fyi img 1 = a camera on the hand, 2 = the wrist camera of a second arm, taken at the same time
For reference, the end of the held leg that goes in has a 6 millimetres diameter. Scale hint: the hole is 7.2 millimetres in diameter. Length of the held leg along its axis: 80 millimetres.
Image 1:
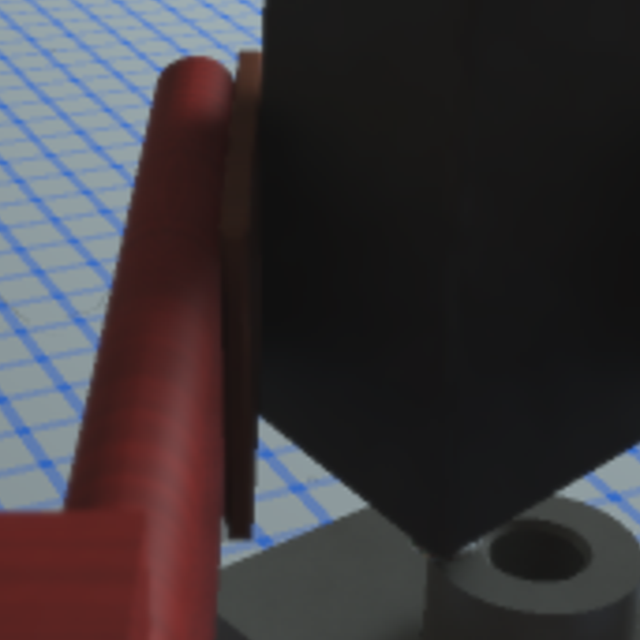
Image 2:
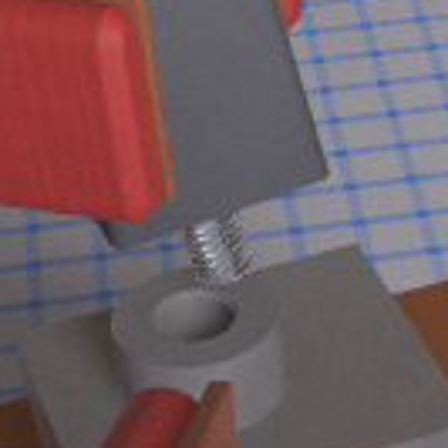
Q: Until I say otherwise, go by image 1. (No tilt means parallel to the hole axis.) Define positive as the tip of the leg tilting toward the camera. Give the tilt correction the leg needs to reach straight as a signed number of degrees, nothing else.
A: 9

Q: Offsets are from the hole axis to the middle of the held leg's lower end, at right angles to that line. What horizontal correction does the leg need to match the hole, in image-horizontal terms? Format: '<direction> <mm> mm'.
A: right 7.0 mm

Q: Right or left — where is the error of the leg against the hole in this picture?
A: Left
